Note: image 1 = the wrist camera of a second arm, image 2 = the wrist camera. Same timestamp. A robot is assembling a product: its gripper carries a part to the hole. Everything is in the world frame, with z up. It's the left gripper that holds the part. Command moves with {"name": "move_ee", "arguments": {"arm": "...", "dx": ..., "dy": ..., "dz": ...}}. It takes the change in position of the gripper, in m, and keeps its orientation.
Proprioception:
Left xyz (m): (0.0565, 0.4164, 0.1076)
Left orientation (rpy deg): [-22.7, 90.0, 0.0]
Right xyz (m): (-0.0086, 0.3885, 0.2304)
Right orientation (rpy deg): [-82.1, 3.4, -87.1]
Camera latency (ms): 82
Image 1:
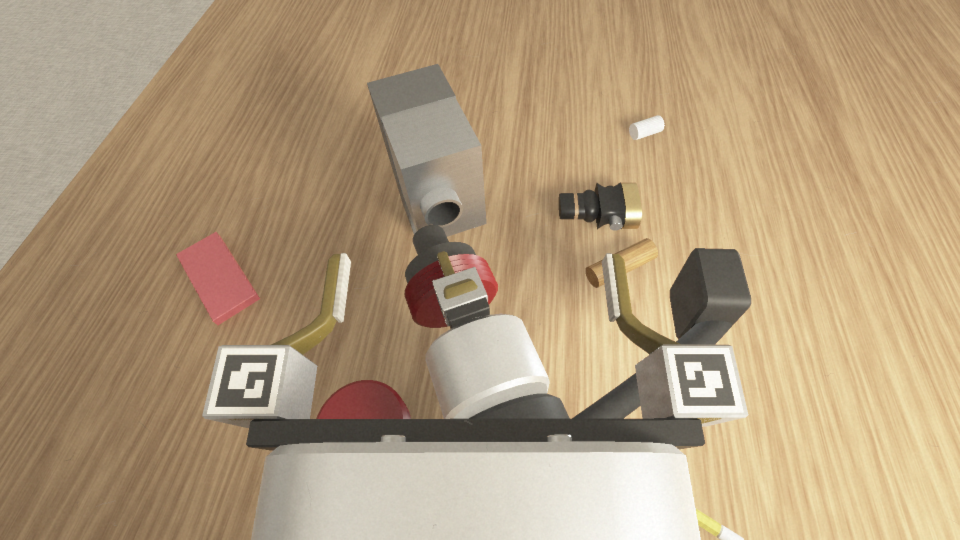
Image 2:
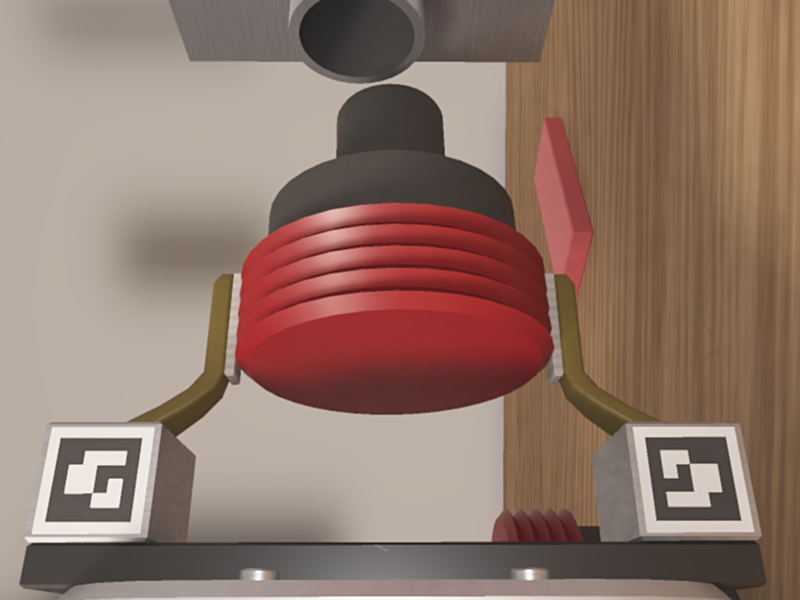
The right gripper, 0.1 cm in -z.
{"name": "move_ee", "arguments": {"arm": "right", "dx": 0.0000, "dy": 0.0000, "dz": -0.0010}}
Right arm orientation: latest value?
[-82.1, 3.4, -87.1]
